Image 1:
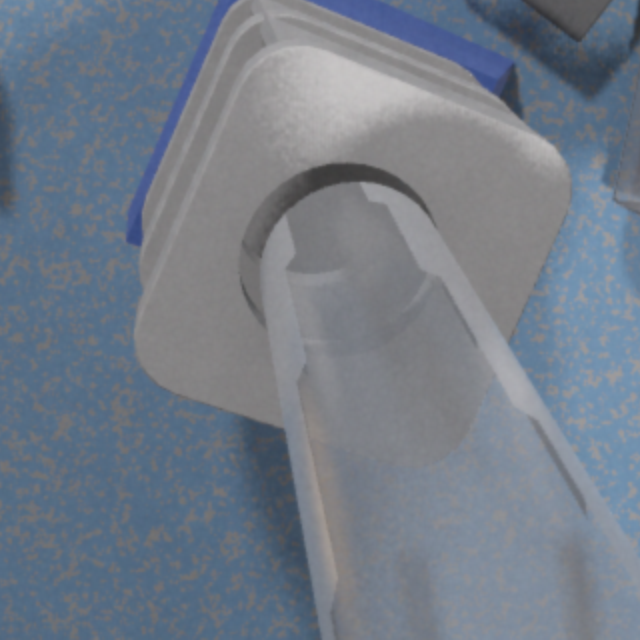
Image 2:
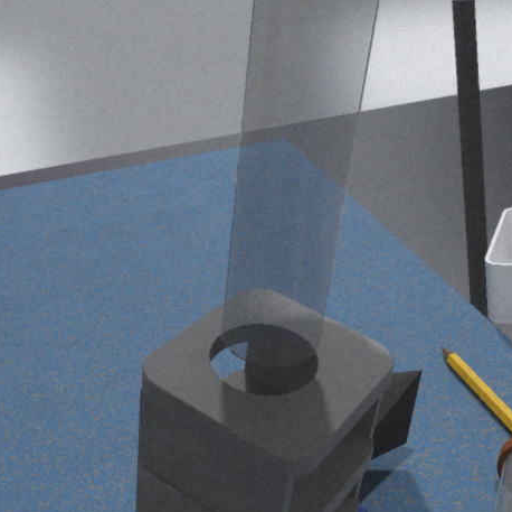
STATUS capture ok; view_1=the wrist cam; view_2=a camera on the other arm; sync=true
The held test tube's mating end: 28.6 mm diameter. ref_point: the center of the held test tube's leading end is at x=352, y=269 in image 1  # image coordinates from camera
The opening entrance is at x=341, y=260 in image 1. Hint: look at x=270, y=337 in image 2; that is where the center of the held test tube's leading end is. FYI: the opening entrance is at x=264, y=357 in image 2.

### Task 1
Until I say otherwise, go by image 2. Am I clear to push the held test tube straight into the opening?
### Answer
Yes. It's lined up and straight, so guide it straight in.
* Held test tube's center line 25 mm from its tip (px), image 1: x=374, y=327
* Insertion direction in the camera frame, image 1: [-0.23, -0.16, 0.96]
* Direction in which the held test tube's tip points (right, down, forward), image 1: [-0.22, -0.16, 0.96]
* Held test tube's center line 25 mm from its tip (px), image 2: x=280, y=265
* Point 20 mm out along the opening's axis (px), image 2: x=272, y=302
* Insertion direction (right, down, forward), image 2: [-0.15, 0.86, 0.49]
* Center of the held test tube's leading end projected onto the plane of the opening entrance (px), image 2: x=268, y=356
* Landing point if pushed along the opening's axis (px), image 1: x=347, y=255

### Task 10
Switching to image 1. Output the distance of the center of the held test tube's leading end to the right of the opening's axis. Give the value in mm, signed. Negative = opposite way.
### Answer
+1.1
